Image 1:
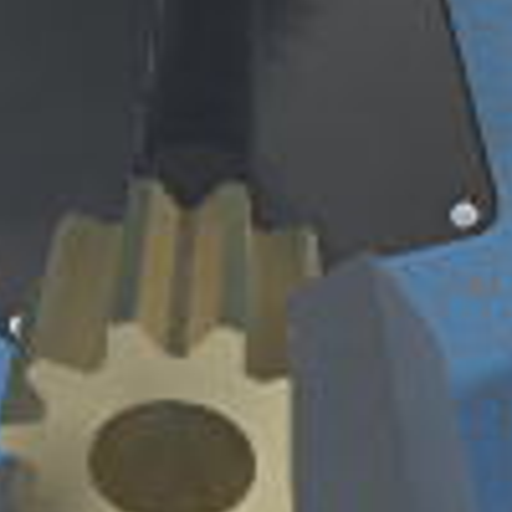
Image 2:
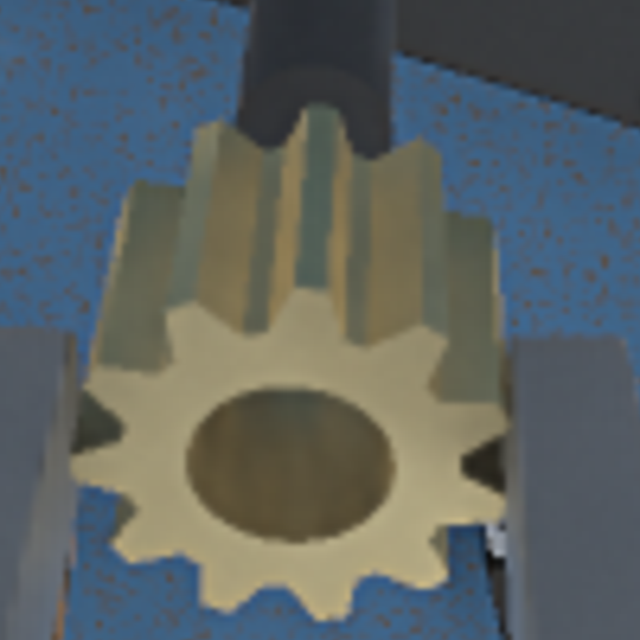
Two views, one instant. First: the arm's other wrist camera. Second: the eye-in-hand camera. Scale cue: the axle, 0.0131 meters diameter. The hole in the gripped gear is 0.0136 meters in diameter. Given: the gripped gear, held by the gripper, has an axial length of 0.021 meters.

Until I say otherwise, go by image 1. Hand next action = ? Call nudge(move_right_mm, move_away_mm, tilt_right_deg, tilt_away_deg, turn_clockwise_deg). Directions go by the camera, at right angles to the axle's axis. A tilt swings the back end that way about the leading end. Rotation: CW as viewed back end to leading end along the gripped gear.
nudge(0.0, -0.1, 0, 0, 0)
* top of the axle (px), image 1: (193, 198)
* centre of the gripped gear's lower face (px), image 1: (184, 311)
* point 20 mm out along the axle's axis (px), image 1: (183, 313)
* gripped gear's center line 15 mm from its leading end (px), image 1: (175, 416)
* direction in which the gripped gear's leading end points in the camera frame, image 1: [0.04, -0.61, 0.79]
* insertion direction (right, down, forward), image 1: [0.04, -0.61, 0.79]
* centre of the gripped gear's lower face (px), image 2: (304, 273)
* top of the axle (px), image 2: (313, 135)
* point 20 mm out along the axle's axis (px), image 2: (303, 279)
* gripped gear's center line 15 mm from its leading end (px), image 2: (294, 406)
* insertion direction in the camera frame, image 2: [0.03, -0.61, 0.79]
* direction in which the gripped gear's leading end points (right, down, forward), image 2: [0.04, -0.61, 0.79]
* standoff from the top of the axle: 19.4 mm
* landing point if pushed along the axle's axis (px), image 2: (314, 134)
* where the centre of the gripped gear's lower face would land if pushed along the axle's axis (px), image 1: (193, 199)
